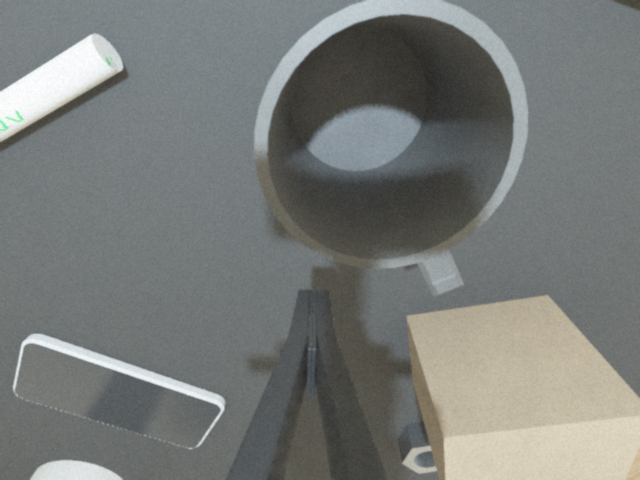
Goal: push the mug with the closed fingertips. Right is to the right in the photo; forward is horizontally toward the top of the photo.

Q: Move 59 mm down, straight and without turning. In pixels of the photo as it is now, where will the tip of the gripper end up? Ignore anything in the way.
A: [315, 241]

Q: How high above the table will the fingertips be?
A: 15 mm

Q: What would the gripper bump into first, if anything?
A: Nothing

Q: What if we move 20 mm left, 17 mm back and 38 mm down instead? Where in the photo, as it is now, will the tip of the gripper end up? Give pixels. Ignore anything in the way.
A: [276, 288]

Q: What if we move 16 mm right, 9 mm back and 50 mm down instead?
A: [344, 263]

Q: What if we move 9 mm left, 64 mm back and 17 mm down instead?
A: [298, 383]

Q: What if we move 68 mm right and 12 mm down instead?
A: [470, 295]
